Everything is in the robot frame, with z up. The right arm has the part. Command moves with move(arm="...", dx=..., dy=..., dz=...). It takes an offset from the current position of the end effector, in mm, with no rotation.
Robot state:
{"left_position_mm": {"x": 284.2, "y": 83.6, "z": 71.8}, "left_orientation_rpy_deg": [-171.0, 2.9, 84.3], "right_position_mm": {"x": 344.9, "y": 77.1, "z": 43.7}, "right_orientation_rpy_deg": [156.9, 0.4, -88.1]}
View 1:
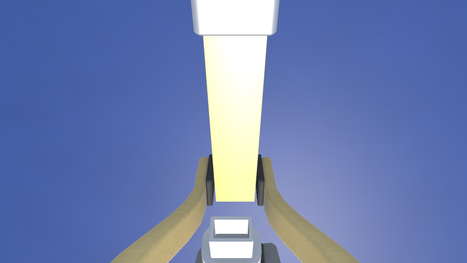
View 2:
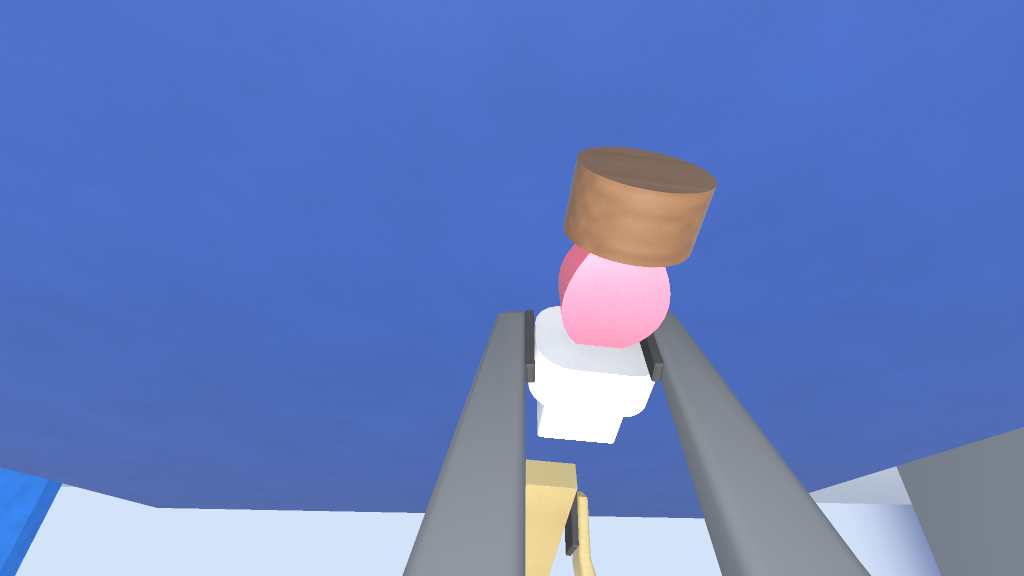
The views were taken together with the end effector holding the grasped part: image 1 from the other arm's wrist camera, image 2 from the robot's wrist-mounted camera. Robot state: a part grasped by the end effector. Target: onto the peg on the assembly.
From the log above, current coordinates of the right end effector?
{"x": 344.9, "y": 77.1, "z": 43.7}
